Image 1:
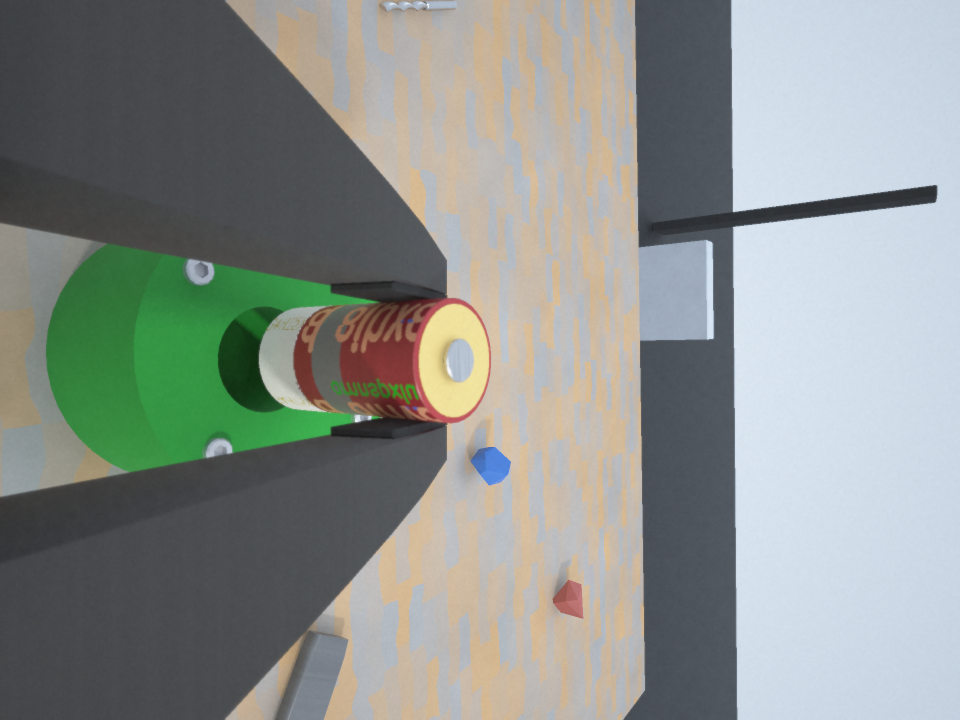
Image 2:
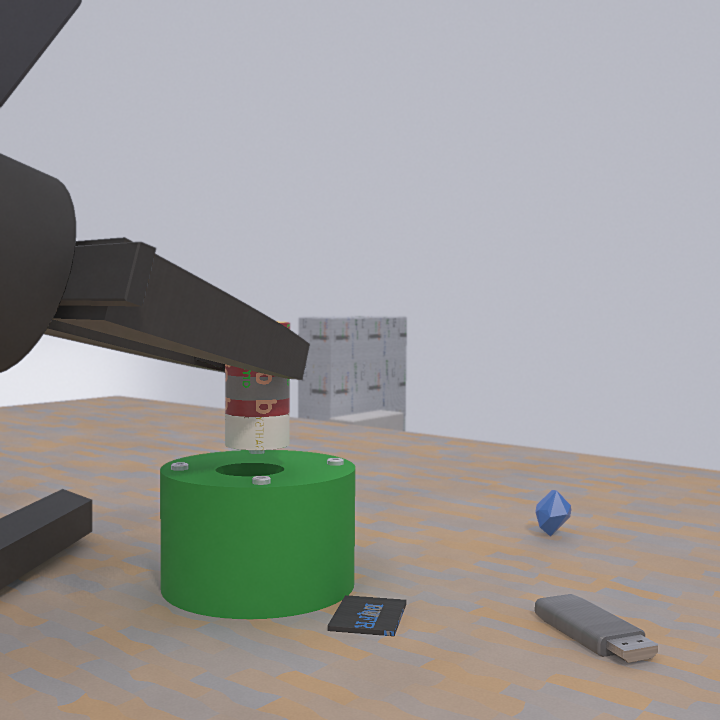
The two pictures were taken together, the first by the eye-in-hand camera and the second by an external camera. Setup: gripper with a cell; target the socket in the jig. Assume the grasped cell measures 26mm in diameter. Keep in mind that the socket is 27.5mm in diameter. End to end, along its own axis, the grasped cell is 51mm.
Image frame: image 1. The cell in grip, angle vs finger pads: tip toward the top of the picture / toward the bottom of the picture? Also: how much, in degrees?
up, 1°
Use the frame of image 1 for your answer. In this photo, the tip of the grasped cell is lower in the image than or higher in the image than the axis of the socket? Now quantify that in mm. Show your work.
Tip at (302, 358), socket at (267, 359)
Gap along the axis ≈ 9.2 mm
Pushed straight in, it lands at (280, 358)
Its miss has a component of 1.0 px toward the top of the picture
Scale that way ≈ 3.82 px/mm
Offset = 1.0 / 3.82 = 0.3 mm
Final answer: higher, 0.3 mm
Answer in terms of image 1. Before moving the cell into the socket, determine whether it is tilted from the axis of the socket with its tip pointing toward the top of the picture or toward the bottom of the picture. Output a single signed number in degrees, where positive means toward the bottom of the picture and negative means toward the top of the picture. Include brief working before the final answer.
Tip at (302, 358)
50 mm back along its center line: (456, 360)
If it were straight, that would be at (456, 359)
The difference has a component of 1.5 px toward the bottom of the picture
At about 4.83 px/mm, that's 1.5 / 4.83 = 0.3 mm
Its tail end leans asin(0.3 / 50) = 0° that way
Final answer: 0
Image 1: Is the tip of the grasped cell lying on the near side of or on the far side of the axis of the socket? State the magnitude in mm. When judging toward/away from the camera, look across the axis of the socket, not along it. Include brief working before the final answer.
Image 1: tip at (302, 358), socket at (267, 359)
Image 2: tip at (257, 445), socket at (250, 469)
Let g be the gap along the axis, d the offset away from image 1's camera, and s the offset downward in image 1
s ≈ -0.3 mm
In image 1 it looks 8.6 mm out along the axis: 0.57 g + 0.82 d = 8.6
In image 2 it looks 9.6 mm out along the axis: 0.98 g + 0.13 d - 0.15 s = 9.6
Solving: g = 9.2 mm, d = 4.1 mm
Final answer: far side, 4.1 mm
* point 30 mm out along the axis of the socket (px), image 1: (345, 359)
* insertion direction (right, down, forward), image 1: [-0.81, 0.00, 0.59]
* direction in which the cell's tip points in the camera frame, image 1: [-0.81, -0.01, 0.59]
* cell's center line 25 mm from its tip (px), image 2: (257, 383)
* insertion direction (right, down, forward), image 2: [-0.01, 1.00, 0.07]
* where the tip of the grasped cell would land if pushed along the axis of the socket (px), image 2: (257, 467)
